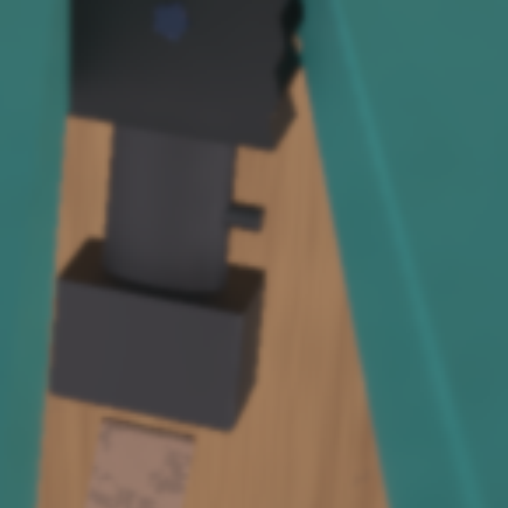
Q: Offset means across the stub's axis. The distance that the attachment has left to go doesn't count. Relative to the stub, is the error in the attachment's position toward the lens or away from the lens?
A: Toward the lens
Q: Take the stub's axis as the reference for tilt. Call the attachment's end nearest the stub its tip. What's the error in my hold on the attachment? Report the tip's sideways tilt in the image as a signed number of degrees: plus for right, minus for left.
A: 6°
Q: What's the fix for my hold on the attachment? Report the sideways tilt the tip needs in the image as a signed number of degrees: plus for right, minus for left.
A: -6°
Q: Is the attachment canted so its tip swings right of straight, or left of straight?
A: Right
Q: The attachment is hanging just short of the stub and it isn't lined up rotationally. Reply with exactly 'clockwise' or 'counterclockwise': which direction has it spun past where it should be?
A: clockwise
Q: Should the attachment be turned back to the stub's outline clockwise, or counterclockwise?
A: counterclockwise
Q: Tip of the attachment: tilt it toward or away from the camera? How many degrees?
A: Away, 3°
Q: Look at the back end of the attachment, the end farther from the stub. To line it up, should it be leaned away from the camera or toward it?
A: Toward it
